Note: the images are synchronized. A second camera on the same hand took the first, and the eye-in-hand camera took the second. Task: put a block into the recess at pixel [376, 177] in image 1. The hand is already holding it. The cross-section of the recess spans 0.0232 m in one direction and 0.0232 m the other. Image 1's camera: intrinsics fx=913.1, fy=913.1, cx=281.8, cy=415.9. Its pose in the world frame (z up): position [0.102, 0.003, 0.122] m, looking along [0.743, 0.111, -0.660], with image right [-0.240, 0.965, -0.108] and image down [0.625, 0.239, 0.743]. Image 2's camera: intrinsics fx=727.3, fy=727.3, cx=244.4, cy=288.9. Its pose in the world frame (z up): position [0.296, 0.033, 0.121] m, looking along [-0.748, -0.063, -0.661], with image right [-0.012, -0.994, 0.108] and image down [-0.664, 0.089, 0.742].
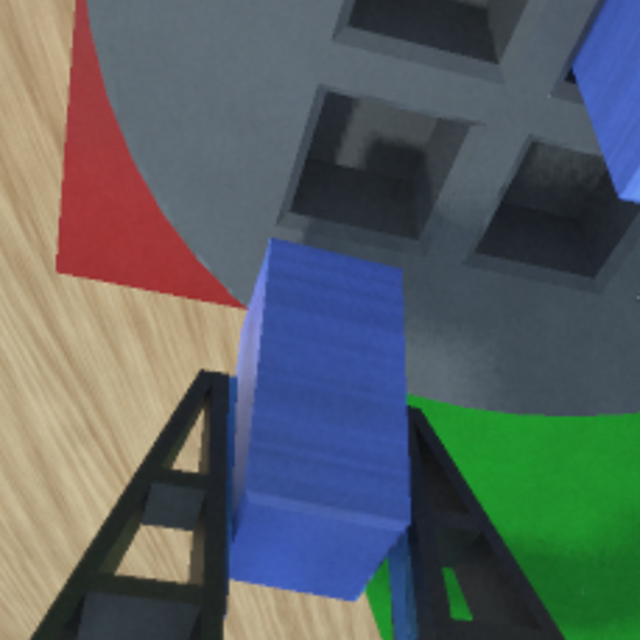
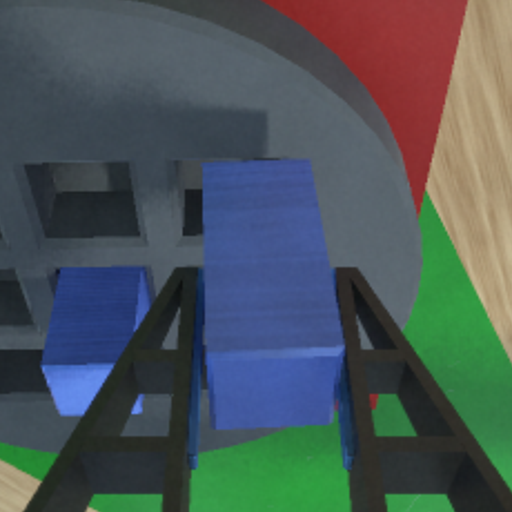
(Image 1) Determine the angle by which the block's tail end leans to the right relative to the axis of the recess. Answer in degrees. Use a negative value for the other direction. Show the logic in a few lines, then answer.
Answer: Tip at (318, 297)
30 mm back along its center line: (310, 444)
If it were straight, that would be at (319, 442)
The difference has a component of 8.5 px to the left
At about 7.14 px/mm, that's 8.5 / 7.14 = 1.2 mm
Its tail end leans asin(1.2 / 30) = 2° that way, so its tip points to the right
Final answer: -2
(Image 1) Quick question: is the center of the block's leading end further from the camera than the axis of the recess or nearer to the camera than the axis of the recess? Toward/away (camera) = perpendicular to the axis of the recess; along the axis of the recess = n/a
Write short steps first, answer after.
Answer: Image 1: tip at (318, 297), recess at (376, 177)
Image 2: tip at (255, 199), recess at (228, 204)
Let g be the gap along the axis, d the offset away from image 1's camera, and s the offset to the right in image 1
s ≈ -10.1 mm
In image 1 it looks 17.6 mm out along the axis: 0.58 g + 0.82 d + 0.05 s = 17.6
In image 2 it looks -1.0 mm out along the axis: 0.67 g - 0.7 d + 0.26 s = -1.0
Solving: g = 14.7 mm, d = 11.7 mm
Final answer: further
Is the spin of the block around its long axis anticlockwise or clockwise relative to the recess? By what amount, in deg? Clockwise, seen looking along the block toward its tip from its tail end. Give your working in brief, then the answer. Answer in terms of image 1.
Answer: Across its tip, its midline runs from (261, 283) to (374, 310)
Matched to the recess, that would run from (261, 284) to (374, 309)
So it's rolled about 1° clockwise
Final answer: clockwise, 1°
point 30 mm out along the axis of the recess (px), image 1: (386, 305)
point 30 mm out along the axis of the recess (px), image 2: (229, 302)
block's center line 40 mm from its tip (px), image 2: (270, 354)
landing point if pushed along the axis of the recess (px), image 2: (253, 154)
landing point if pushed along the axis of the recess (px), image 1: (318, 238)
